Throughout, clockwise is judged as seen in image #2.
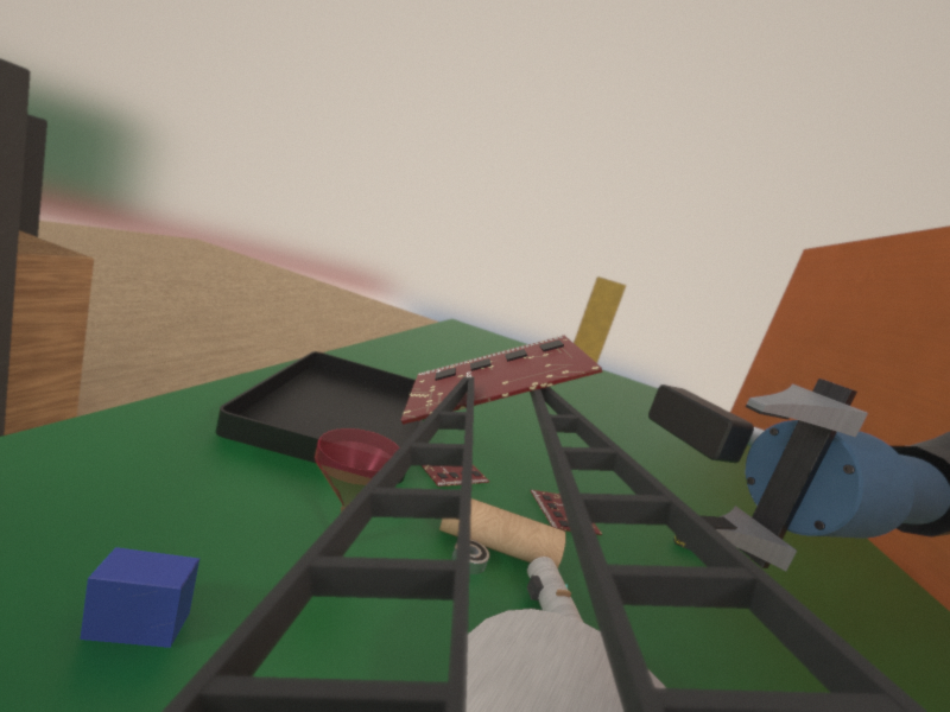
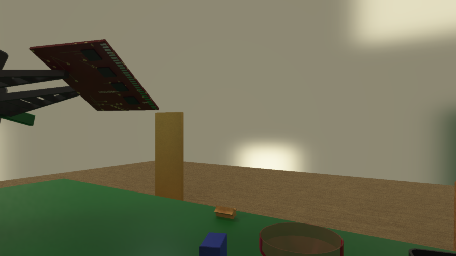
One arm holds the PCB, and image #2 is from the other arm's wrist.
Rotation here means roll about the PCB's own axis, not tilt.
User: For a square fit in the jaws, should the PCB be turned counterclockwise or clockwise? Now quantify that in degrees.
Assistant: 17° counterclockwise
